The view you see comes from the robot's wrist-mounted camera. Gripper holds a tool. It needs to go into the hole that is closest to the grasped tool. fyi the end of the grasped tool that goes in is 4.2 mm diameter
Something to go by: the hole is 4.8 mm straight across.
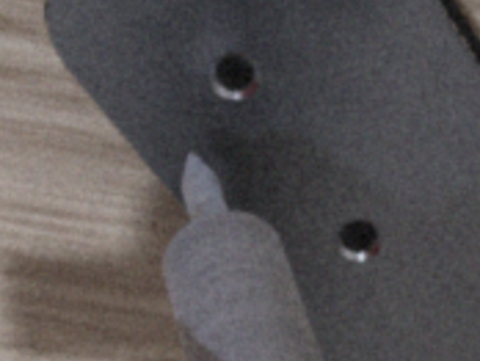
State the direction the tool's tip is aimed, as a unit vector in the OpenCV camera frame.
[-0.23, -0.64, 0.73]
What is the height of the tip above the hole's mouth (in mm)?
10.1 mm
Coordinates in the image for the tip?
(191, 154)
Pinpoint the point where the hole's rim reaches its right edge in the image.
(255, 77)
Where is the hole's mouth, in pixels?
(234, 76)
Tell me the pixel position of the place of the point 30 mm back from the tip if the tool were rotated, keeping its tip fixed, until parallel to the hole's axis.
(177, 296)
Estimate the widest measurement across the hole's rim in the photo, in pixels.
40 px
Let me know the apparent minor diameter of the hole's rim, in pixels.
37 px
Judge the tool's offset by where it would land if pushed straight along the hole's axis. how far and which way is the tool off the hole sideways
4.4 mm left
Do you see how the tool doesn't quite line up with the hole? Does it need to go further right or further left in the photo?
It needs to go further right.
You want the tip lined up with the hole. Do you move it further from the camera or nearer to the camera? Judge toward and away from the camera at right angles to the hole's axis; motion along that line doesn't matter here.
nearer
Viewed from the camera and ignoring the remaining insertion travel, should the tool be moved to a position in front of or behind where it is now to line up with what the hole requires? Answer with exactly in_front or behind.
in_front
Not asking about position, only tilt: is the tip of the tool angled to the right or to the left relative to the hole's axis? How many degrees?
left, 11.8 degrees
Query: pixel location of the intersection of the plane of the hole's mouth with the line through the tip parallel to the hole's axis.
(194, 115)
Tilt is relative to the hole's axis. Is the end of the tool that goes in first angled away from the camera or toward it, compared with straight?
toward
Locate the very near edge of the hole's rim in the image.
(236, 57)
